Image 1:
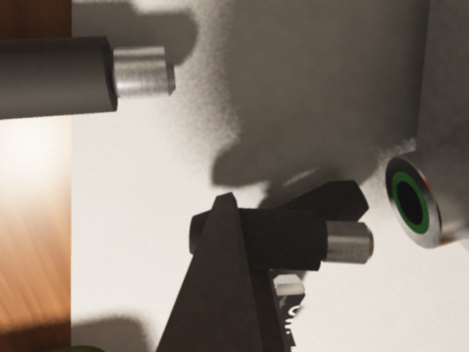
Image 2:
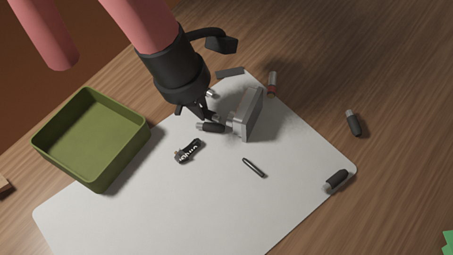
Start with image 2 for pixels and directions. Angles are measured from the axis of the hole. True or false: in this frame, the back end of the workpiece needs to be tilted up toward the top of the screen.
False
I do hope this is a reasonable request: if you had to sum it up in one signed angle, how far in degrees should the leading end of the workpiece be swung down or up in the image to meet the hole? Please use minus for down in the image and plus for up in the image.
+4°
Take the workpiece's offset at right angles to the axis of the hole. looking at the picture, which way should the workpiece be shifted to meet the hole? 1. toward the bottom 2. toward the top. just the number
2
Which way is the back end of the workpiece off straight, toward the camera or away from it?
Away from the camera, by 19°.
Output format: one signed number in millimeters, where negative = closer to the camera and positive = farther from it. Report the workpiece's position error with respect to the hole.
-6.1
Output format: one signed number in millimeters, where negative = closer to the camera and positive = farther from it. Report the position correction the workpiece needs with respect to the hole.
6.1
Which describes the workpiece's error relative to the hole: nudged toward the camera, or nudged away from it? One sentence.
It's nudged toward the camera.
